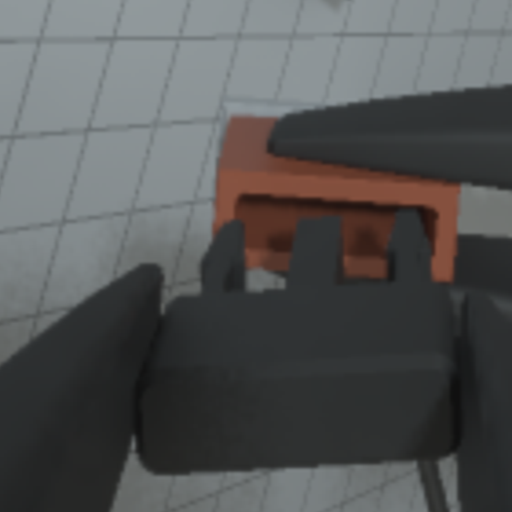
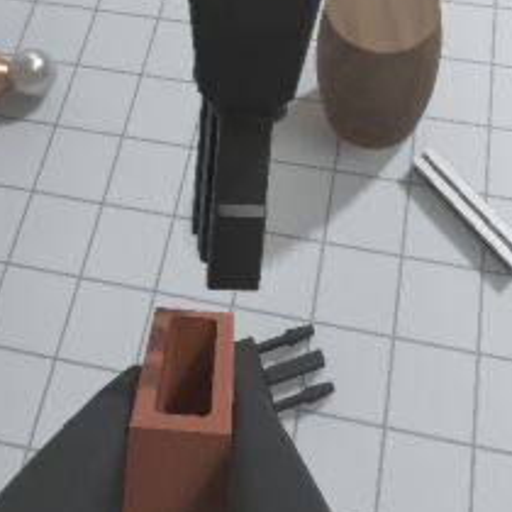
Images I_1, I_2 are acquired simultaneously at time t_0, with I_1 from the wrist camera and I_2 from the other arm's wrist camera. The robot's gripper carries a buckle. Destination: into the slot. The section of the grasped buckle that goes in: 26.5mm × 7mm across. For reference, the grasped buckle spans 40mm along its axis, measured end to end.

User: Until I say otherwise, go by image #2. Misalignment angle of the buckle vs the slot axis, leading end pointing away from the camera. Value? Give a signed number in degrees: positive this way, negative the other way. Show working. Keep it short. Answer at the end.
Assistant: Leading end at [222, 257]
20 mm back along its center line: [233, 119]
If it were straight, that would be at [233, 121]
The difference has a component of 1.8 px further from the camera
At about 1.78 px/mm, that's 1.8 / 1.78 = 1.0 mm
Its back end leans asin(1.0 / 20) = 3° that way, so its leading end points nearer to the camera
So: -3
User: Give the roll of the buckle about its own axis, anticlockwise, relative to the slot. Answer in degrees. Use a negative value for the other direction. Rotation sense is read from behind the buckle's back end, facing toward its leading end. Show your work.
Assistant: Across its leading end, its midline runs from [198, 257] to [246, 258]
Matched to the slot, that would run from [198, 255] to [246, 259]
So it's rolled about 8° anticlockwise
So: 8
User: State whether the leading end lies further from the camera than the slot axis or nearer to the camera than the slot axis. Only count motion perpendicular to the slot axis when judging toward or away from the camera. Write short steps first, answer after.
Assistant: Image #2: leading end at [222, 257], slot at [188, 360]
Image #1: leading end at [321, 244], slot at [335, 227]
Let g be the gap along the axis, d the offset away from image #2's camera, and s the offset to the right in image #2
s ≈ 3.6 mm
In image #2 it looks 13.8 mm out along the axis: 0.88 g + 0.47 d - 0.01 s = 13.8
In image #1 it looks -1.7 mm across the axis (right is positive): -1.0 d + 0.09 s = -1.7
Solving: g = 14.6 mm, d = 2.0 mm
So: further
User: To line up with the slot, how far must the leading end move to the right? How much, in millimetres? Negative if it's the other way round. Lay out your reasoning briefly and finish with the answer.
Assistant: Leading end at [222, 257], slot at [188, 360]
Gap along the axis ≈ 14.6 mm
Pushed straight in, it lands at [214, 355]
Its miss has a component of 25.3 px to the right
Scale that way ≈ 6.97 px/mm
Offset = 25.3 / 6.97 = 3.6 mm
So: -3.6
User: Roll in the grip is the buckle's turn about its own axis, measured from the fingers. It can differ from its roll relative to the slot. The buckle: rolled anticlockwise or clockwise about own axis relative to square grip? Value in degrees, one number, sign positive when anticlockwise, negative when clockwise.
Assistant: 8
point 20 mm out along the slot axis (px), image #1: [336, 294]
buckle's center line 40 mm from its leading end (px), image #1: [297, 418]
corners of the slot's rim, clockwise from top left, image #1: [235, 192], [439, 206], [434, 262], [230, 248]
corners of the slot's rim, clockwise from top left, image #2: [170, 314], [217, 318], [211, 417], [152, 412]
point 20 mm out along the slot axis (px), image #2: [199, 224]
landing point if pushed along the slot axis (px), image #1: [322, 199]
